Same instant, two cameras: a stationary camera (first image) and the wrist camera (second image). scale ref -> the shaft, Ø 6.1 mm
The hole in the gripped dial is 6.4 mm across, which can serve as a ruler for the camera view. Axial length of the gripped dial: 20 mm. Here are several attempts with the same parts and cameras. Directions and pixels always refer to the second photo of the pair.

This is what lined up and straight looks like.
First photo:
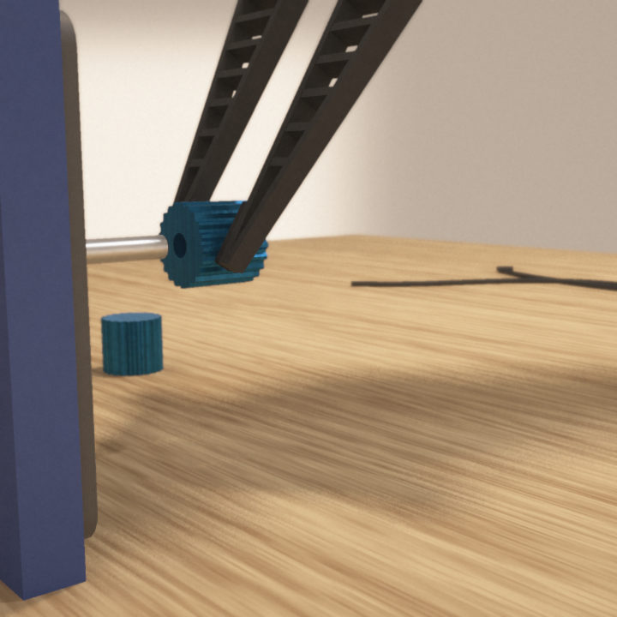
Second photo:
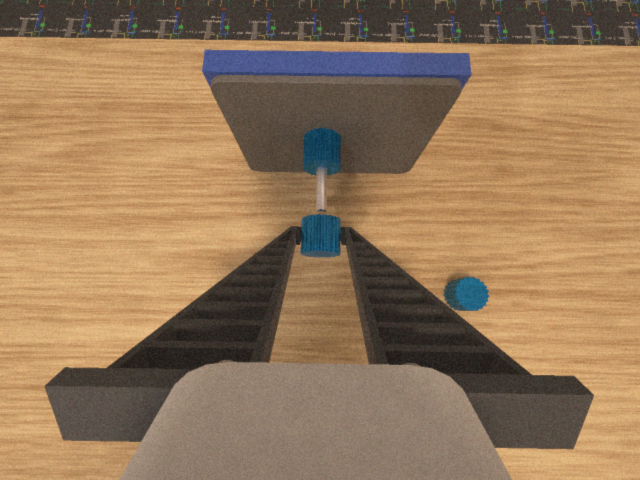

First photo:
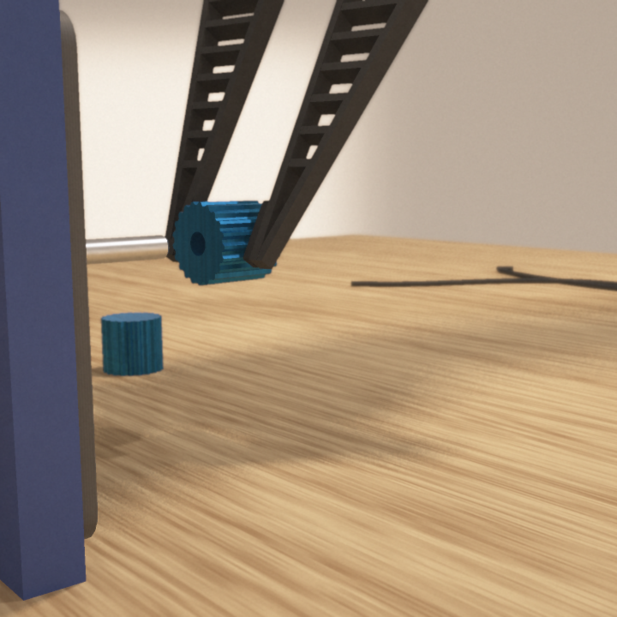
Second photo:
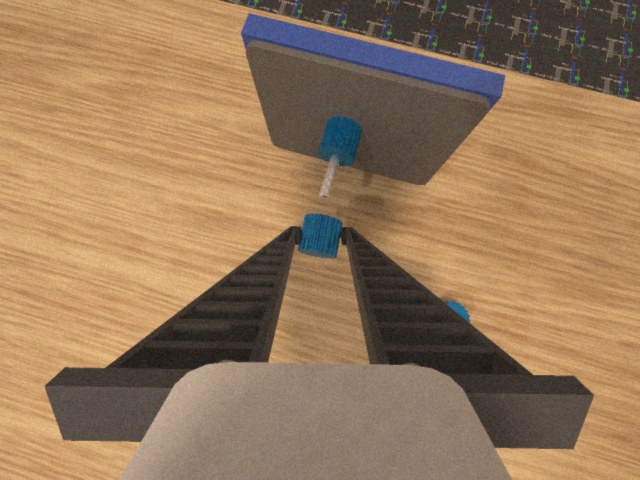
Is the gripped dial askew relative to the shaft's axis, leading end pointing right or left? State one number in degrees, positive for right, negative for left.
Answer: -5
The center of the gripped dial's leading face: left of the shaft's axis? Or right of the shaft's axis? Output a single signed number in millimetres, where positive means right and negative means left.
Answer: 3.7
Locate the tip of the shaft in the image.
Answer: [323, 198]
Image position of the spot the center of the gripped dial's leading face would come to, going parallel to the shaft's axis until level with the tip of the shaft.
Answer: [329, 200]

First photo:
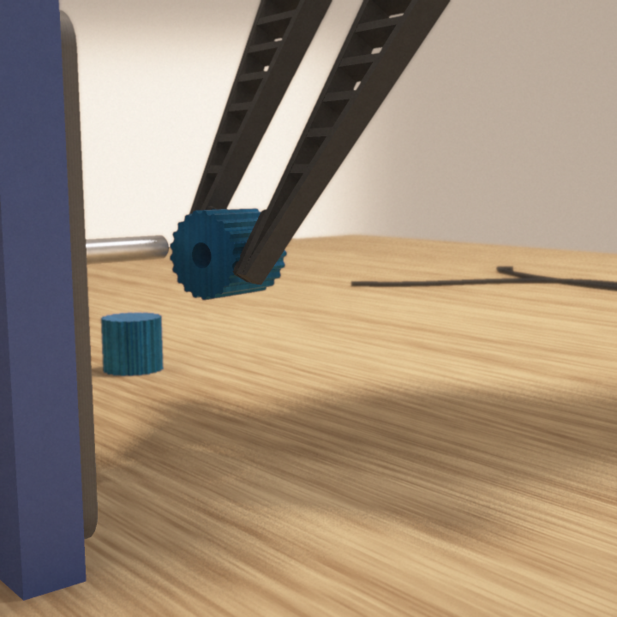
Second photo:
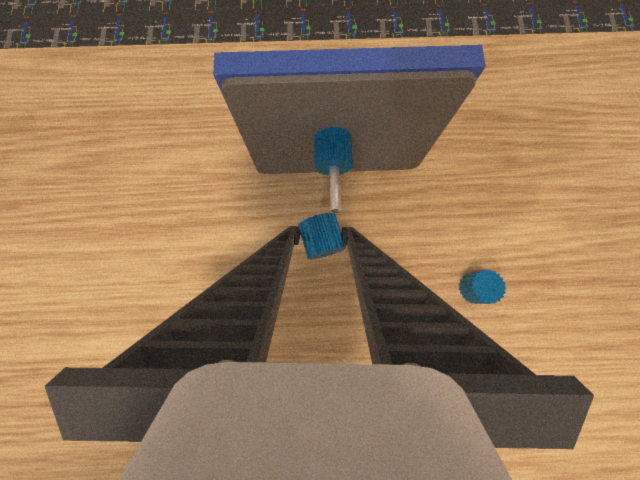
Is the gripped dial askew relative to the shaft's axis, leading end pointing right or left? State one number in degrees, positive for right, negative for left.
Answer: -14
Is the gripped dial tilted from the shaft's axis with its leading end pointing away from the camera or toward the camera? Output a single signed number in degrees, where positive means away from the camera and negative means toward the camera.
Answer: -1
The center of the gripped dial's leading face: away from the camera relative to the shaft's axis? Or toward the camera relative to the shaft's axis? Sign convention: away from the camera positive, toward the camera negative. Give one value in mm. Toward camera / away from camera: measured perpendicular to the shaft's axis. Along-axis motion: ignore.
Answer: 1.4
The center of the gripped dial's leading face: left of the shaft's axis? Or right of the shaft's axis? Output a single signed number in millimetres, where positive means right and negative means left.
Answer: -11.0
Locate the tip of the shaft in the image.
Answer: [336, 211]
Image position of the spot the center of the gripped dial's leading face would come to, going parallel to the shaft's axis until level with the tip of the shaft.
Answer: [316, 213]

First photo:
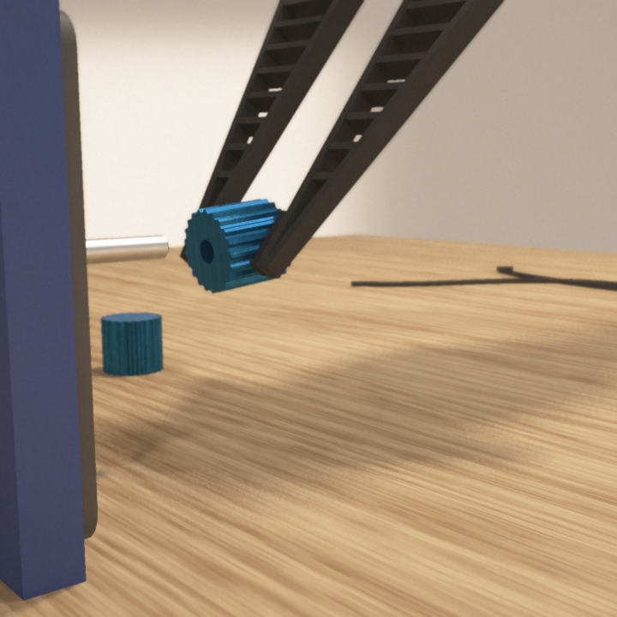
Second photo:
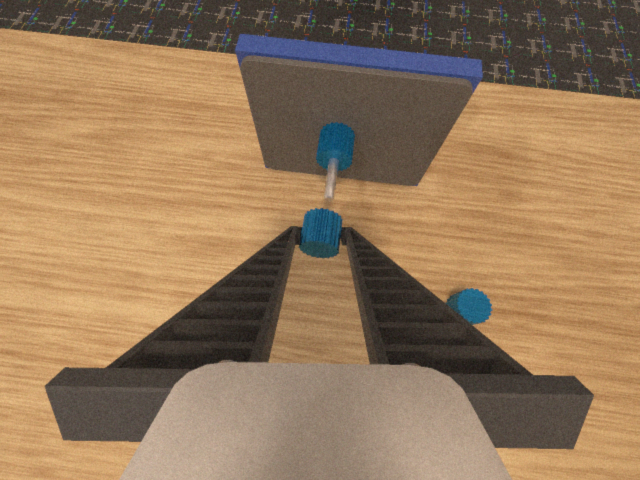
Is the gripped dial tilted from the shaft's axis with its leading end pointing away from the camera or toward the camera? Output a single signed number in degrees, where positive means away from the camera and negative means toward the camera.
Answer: 6
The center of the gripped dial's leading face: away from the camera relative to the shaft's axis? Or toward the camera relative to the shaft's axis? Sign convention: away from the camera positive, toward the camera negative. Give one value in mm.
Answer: 1.9
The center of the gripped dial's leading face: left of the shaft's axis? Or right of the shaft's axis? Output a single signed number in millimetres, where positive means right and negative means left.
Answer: -1.5
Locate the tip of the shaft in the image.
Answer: [328, 199]
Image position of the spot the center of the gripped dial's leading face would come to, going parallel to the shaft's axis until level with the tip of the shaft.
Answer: [325, 200]

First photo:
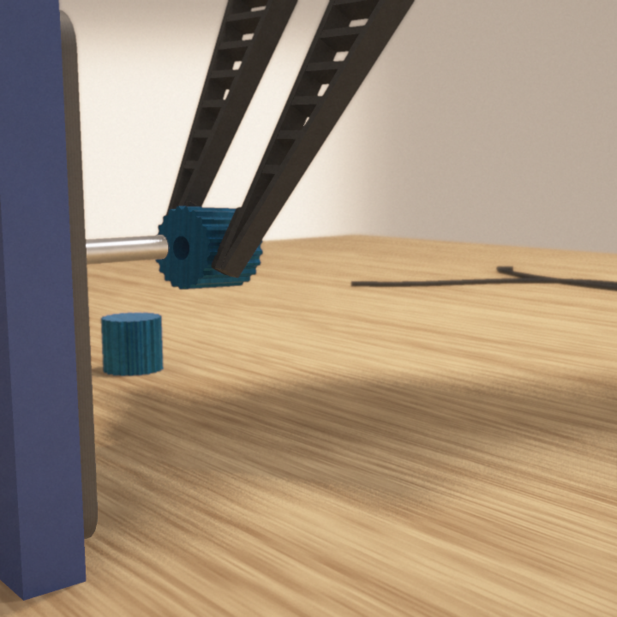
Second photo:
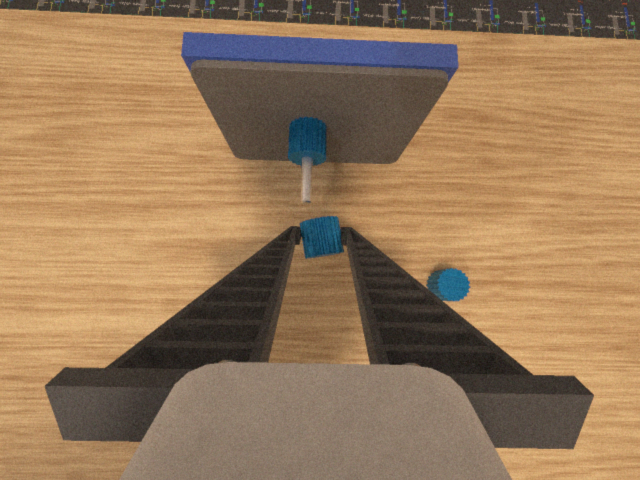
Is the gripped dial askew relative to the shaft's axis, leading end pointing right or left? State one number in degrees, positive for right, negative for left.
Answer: -10
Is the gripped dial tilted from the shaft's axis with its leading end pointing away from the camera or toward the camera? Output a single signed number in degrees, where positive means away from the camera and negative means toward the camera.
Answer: -3
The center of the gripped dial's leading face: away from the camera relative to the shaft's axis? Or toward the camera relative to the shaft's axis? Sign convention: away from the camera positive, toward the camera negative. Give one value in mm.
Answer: 1.4
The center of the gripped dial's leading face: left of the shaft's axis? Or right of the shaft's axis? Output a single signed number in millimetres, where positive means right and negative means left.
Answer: 7.4
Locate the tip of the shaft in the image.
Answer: [306, 203]
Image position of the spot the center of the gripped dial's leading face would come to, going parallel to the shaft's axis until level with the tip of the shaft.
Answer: [319, 204]
